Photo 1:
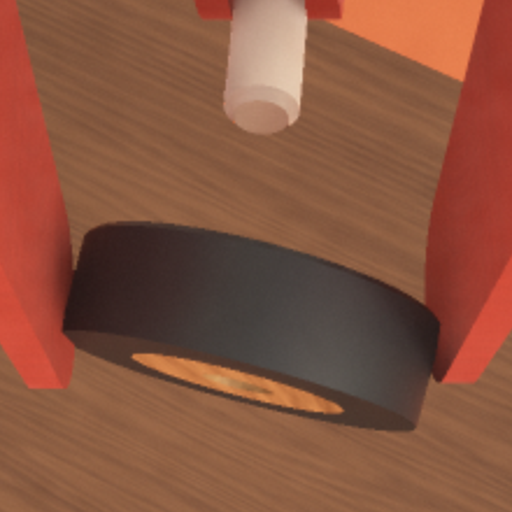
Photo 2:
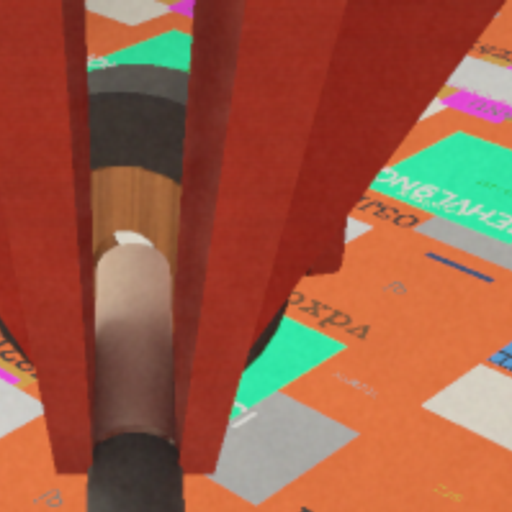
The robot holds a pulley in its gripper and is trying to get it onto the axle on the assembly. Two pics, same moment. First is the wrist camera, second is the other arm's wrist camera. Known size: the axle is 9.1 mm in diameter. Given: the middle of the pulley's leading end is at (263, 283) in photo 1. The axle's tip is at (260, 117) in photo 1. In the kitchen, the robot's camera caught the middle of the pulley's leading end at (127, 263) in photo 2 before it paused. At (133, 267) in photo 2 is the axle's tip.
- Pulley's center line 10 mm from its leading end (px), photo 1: (243, 360)
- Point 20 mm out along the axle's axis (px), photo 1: (247, 269)
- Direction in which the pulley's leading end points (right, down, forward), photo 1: [0.25, -0.97, -0.02]
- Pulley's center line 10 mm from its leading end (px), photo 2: (140, 235)
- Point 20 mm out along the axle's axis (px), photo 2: (132, 171)
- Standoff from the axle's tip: 15.7 mm
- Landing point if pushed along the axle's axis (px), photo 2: (127, 340)
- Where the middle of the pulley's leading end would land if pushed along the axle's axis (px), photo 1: (273, 172)

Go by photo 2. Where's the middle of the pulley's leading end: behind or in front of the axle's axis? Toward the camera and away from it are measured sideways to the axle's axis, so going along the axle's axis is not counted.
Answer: Behind

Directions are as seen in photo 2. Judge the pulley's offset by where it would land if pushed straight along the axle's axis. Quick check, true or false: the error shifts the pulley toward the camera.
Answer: False

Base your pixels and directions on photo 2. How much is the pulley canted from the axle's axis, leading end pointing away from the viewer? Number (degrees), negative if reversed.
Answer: -15

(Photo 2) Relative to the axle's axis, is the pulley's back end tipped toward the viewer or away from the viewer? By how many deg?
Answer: 15 degrees away

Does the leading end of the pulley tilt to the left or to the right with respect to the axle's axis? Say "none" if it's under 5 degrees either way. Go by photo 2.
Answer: Left

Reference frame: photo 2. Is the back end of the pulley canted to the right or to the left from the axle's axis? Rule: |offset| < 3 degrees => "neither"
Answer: Right

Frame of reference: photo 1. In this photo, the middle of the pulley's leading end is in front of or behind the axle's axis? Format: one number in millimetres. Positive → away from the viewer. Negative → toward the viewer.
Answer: 11.7

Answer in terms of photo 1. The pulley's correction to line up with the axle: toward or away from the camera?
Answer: Toward

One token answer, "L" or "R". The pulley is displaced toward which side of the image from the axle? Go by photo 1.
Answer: R
